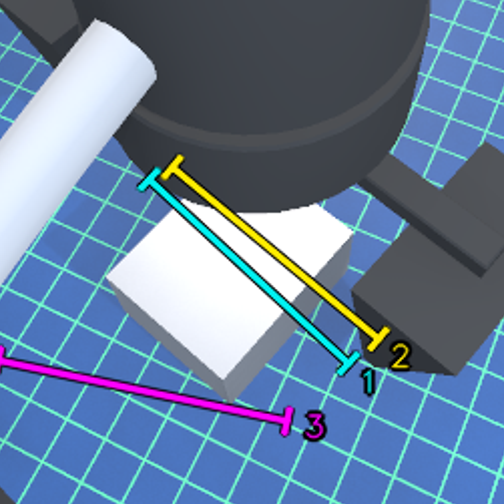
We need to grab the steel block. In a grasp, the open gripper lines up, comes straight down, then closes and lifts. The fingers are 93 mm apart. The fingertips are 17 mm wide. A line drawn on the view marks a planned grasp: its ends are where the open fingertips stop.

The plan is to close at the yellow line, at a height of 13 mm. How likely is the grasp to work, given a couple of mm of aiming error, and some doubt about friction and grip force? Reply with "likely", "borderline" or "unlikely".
likely
